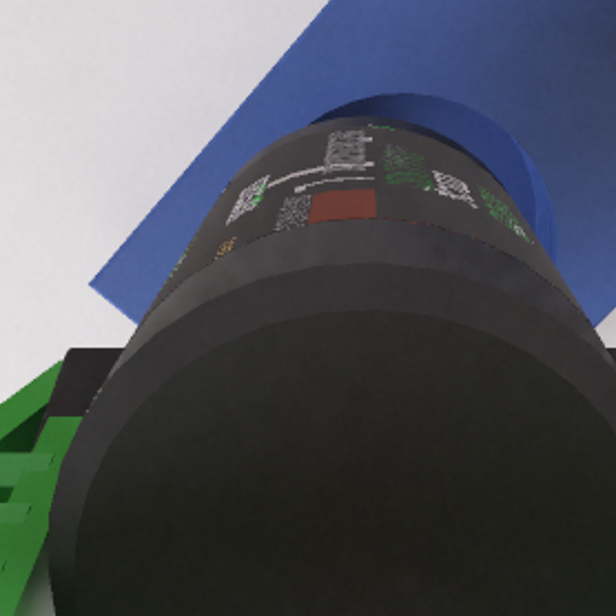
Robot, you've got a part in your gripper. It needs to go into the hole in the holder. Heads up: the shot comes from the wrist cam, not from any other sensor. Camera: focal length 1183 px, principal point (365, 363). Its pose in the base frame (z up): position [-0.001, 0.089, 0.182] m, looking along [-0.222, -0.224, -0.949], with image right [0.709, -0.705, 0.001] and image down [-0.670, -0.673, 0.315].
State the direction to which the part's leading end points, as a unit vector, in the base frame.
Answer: [0.00, 0.00, -1.00]
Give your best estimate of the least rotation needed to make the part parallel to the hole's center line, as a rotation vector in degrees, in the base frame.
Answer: [0, 0, 0]
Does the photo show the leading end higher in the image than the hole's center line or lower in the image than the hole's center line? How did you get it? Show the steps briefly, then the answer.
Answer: Leading end at (364, 282), hole at (401, 251)
Gap along the axis ≈ 23.3 mm
Pushed straight in, it lands at (364, 237)
Its miss has a component of 14.1 px toward the top of the picture
Scale that way ≈ 7.56 px/mm
Offset = 14.1 / 7.56 = 1.9 mm
=> Higher
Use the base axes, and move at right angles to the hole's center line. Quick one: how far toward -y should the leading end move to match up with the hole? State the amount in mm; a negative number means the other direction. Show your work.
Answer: Move to the right ≈ 4.8 mm, along [0.71, -0.71, 0.00]
Move toward the bottom of the picture ≈ 1.9 mm, along [-0.71, -0.71, 0.00]
y: 4.8 × -0.71 + 1.9 × -0.71 = -4.8 mm
=> 4.8
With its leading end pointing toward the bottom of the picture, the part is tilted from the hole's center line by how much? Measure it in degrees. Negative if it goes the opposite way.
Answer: 0
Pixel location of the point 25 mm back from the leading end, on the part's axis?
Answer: (365, 353)
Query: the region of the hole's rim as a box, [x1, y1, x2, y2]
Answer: [246, 93, 555, 397]
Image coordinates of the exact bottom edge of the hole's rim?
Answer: (400, 397)
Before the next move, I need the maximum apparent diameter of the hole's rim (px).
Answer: 311
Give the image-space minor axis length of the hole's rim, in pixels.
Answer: 302
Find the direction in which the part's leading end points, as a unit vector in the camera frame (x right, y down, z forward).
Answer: [0.00, -0.32, 0.95]
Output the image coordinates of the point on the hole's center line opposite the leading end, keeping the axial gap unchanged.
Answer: (407, 299)
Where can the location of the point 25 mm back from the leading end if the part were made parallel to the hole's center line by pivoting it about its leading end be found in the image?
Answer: (364, 351)
